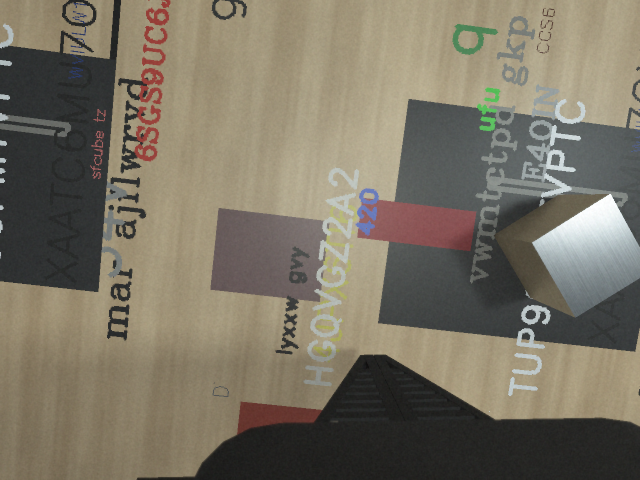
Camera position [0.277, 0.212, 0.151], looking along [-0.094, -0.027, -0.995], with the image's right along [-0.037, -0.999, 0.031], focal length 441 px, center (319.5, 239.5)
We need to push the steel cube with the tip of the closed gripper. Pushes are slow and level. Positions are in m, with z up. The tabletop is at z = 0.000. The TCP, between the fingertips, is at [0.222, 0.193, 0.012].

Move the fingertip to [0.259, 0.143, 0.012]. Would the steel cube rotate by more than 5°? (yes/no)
yes

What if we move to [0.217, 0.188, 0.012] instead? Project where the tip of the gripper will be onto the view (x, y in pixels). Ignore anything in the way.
[389, 378]

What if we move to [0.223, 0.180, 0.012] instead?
[413, 359]

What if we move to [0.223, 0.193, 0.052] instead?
[398, 423]

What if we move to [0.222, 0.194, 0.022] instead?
[375, 375]

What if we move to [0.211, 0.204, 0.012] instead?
[340, 400]
